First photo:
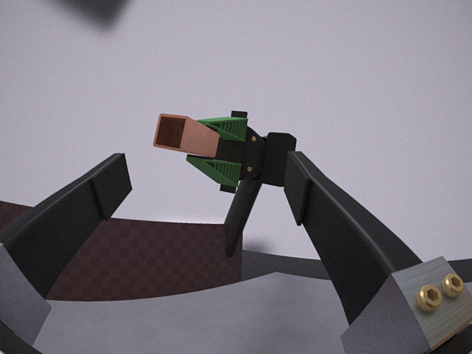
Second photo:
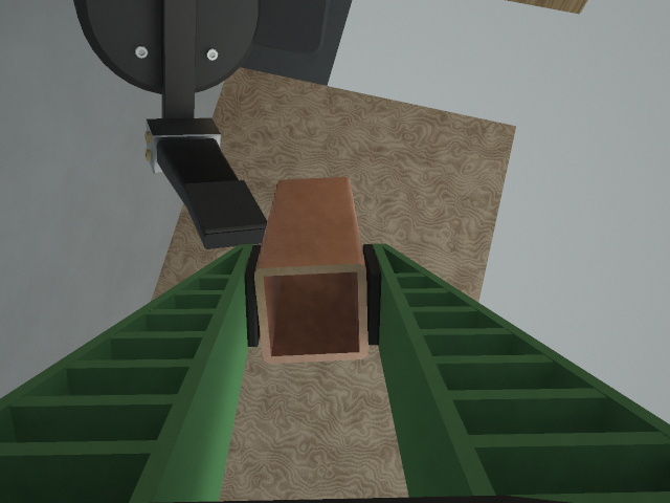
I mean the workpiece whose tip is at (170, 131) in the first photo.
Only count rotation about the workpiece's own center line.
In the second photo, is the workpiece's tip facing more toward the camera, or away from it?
Away
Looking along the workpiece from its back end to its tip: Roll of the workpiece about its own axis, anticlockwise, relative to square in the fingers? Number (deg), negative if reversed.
3
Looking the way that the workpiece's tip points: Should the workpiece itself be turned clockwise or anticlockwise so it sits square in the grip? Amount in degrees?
Clockwise, 3 deg
